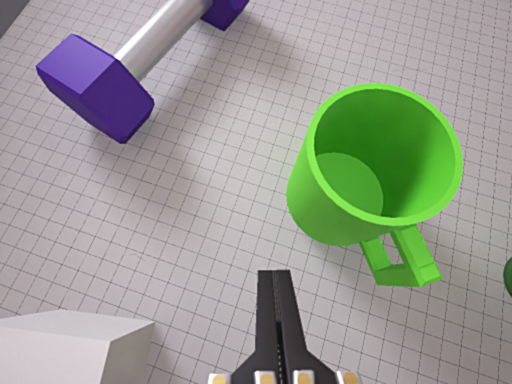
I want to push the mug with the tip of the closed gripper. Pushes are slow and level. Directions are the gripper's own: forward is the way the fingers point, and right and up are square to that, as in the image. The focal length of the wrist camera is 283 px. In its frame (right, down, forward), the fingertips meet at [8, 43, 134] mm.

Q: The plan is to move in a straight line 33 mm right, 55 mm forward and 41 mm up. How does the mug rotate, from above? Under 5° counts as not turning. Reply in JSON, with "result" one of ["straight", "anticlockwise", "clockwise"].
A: {"result": "clockwise"}

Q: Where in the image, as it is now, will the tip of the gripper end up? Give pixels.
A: [330, 150]
